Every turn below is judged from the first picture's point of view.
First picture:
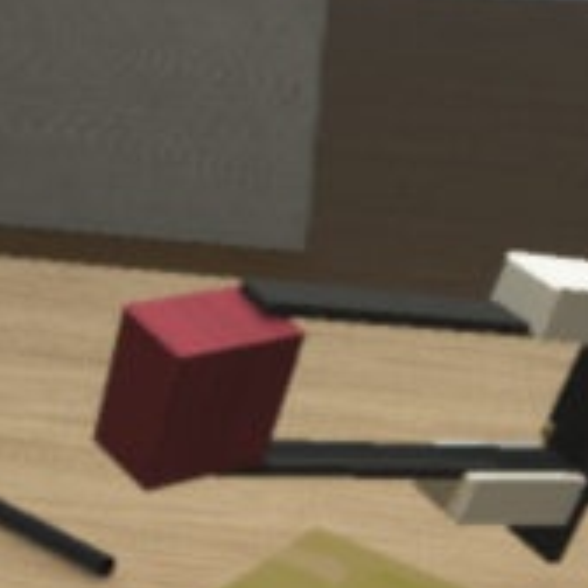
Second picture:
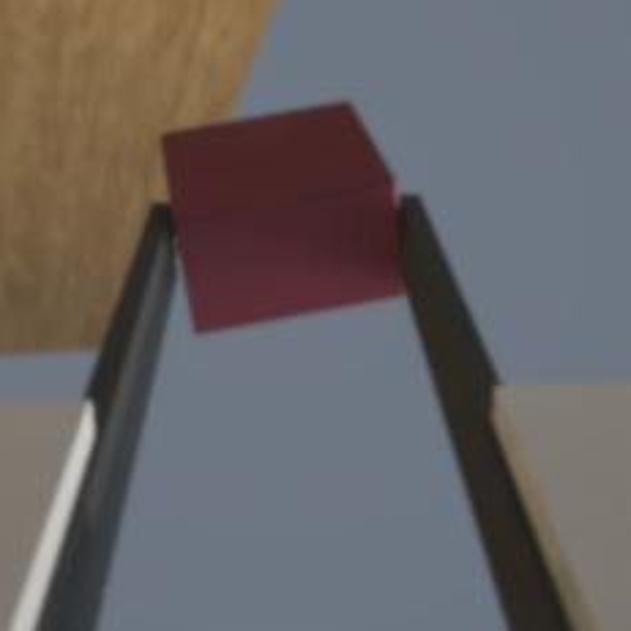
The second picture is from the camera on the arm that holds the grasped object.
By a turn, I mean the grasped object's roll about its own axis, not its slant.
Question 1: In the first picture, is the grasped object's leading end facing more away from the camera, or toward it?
toward

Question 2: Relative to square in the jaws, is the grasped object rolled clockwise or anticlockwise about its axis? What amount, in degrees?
clockwise, 5 degrees
